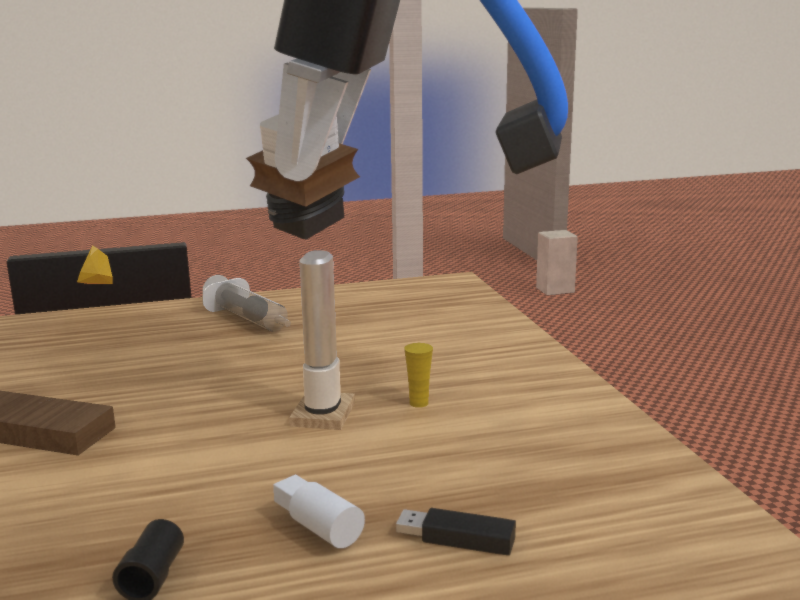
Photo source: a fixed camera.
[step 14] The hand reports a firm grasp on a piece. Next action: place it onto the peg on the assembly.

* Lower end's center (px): (309, 222)
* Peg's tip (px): (316, 255)
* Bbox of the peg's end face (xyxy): [303, 250, 328, 259]
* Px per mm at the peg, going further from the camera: 0.5
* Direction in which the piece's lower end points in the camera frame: [0.04, 0.84, 0.55]
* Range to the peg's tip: 47.8 cm
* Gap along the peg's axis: 15 mm
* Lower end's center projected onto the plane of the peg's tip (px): (310, 248)
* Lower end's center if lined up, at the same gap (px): (314, 227)
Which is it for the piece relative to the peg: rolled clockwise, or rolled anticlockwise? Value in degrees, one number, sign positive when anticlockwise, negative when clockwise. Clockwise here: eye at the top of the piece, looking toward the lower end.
-29
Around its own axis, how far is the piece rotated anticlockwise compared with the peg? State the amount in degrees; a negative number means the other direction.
-29
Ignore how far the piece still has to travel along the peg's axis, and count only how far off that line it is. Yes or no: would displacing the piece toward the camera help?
Yes
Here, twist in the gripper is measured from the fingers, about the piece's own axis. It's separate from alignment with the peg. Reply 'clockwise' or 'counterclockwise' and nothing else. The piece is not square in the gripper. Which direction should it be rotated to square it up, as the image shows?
counterclockwise
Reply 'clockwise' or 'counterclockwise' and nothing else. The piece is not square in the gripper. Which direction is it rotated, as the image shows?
clockwise
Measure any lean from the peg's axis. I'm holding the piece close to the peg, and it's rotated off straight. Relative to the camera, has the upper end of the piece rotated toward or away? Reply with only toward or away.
toward
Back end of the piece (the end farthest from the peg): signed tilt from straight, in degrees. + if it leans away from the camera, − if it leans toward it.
-14°
